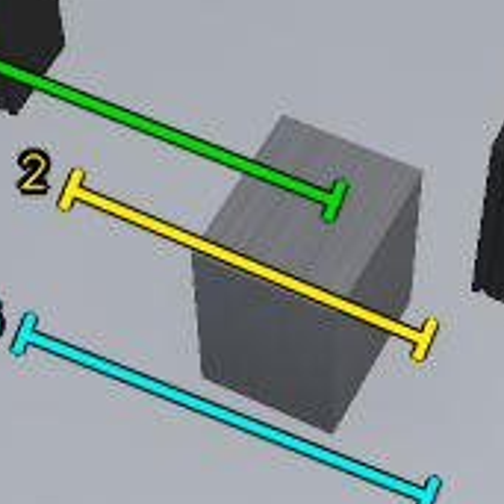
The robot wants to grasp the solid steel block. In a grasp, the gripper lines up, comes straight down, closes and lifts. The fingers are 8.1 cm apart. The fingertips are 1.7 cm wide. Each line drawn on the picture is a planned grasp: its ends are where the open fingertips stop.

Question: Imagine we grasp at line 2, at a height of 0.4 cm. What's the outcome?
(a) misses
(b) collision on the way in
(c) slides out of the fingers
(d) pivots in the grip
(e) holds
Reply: e
